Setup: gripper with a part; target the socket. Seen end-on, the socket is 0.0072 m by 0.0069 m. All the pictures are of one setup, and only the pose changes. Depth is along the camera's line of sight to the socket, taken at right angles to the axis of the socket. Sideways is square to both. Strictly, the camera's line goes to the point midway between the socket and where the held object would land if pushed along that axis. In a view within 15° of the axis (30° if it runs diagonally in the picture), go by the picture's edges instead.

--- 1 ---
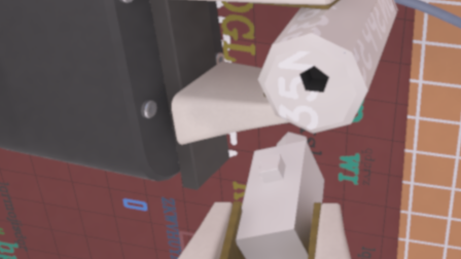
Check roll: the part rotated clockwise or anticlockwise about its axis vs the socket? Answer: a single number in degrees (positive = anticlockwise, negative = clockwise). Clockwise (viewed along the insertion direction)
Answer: 16
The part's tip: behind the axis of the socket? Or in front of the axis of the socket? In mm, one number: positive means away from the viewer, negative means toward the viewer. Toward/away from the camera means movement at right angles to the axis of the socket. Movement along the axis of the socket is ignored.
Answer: 6
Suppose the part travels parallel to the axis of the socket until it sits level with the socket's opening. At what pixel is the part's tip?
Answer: (314, 103)
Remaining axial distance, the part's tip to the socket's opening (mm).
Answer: 17 mm

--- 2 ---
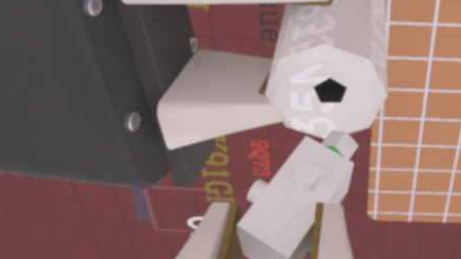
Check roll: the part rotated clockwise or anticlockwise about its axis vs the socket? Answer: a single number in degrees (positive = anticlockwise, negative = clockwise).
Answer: -11
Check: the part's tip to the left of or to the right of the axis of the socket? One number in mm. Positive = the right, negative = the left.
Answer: 4
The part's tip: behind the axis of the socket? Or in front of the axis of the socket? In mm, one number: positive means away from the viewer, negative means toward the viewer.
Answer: 4
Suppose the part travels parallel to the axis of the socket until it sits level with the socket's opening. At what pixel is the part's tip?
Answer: (346, 107)
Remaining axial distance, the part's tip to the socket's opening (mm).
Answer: 10 mm

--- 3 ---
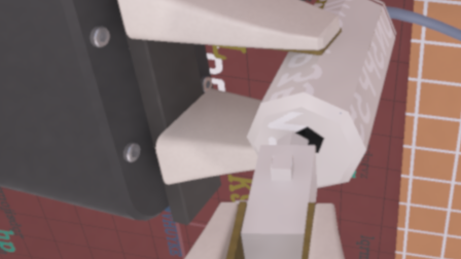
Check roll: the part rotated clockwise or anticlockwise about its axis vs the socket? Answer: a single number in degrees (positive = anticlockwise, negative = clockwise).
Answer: 0
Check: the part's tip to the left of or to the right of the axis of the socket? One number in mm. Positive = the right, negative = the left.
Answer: -3
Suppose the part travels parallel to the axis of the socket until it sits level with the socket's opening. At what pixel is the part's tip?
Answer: (295, 138)
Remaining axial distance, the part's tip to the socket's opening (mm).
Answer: 2 mm

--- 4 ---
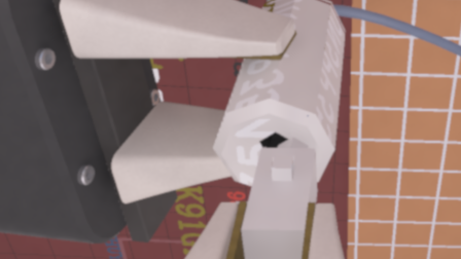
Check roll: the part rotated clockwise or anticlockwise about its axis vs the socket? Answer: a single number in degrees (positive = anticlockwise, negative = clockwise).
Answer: 0
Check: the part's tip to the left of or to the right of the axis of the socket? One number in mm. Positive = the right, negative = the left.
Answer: 4
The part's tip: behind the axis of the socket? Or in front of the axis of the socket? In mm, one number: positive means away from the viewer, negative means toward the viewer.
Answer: -1
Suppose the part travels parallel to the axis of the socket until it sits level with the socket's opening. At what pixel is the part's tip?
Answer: (294, 145)
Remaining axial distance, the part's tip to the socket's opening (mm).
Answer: 1 mm

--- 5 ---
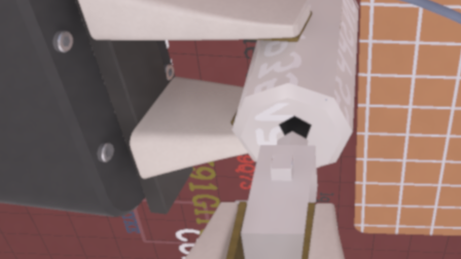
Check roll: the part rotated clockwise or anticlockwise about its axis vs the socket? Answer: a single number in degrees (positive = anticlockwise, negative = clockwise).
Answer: 0
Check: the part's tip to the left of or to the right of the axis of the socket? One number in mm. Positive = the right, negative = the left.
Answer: 0
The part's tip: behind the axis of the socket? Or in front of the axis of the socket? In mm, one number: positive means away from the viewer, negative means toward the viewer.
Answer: 0
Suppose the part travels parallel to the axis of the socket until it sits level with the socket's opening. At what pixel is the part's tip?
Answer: (295, 128)
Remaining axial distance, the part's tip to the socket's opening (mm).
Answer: 5 mm

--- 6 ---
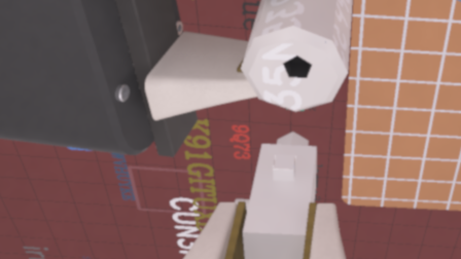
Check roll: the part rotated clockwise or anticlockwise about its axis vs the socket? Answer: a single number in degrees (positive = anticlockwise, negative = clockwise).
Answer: -1
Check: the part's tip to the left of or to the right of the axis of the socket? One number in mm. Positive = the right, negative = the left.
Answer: 2
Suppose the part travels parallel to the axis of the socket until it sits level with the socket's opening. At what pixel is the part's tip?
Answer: (305, 68)
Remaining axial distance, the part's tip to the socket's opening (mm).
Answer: 26 mm
